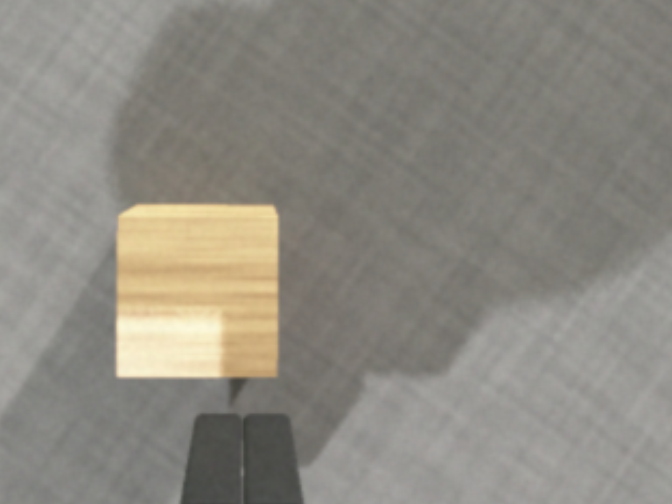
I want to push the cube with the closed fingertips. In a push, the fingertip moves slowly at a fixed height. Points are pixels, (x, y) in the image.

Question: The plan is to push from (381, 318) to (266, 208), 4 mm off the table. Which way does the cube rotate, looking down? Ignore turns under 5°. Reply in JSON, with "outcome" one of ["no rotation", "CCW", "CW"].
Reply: {"outcome": "CCW"}
